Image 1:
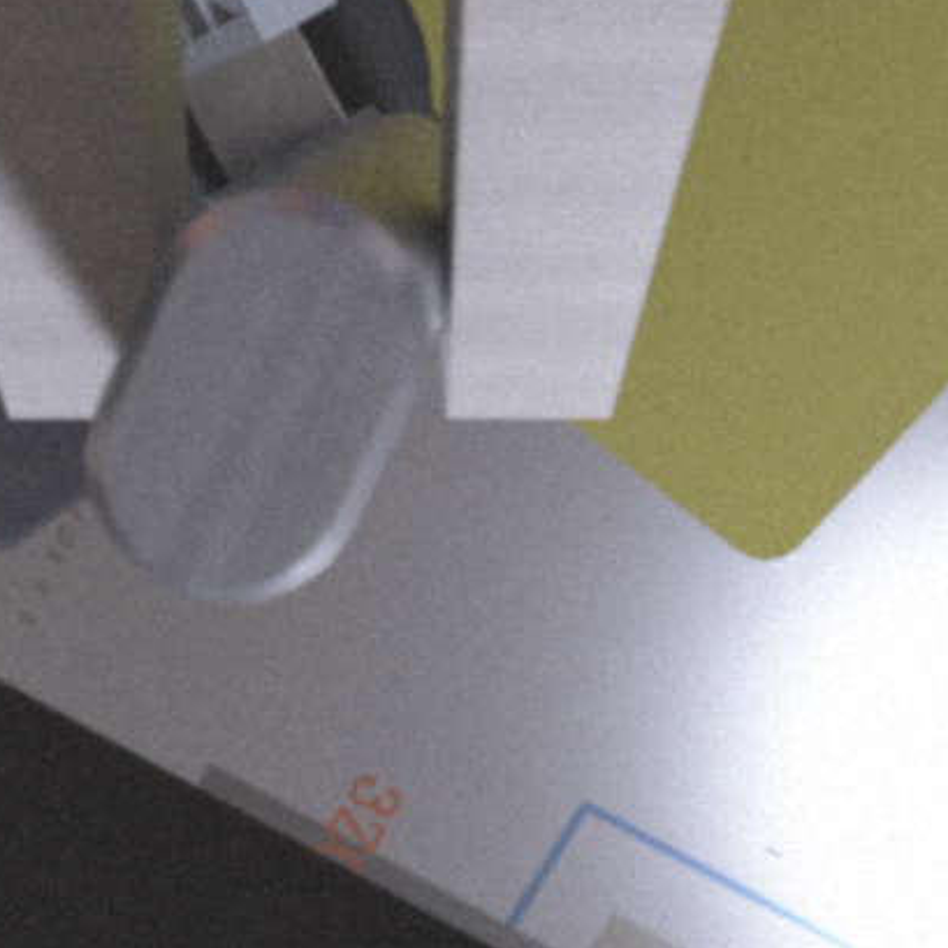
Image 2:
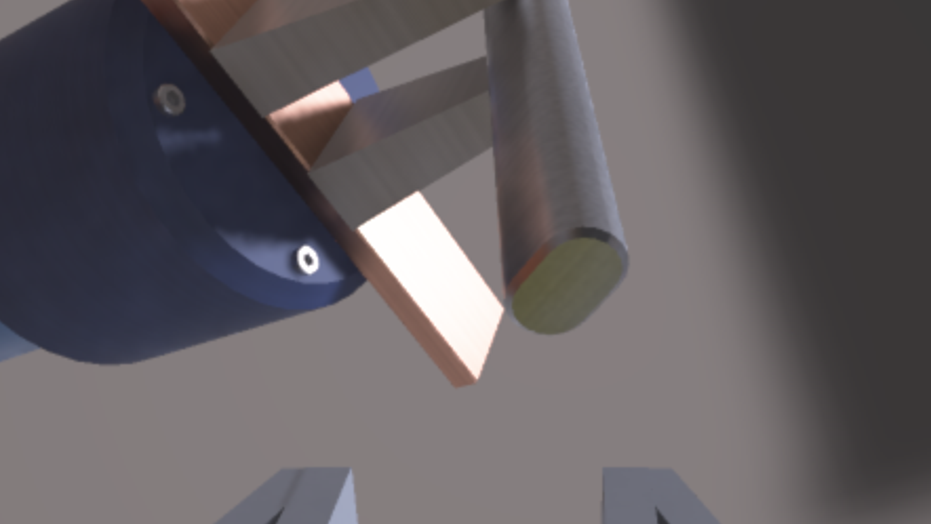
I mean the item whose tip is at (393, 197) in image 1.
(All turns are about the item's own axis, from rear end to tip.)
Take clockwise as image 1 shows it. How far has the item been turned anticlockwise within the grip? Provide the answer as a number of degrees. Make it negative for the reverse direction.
-25
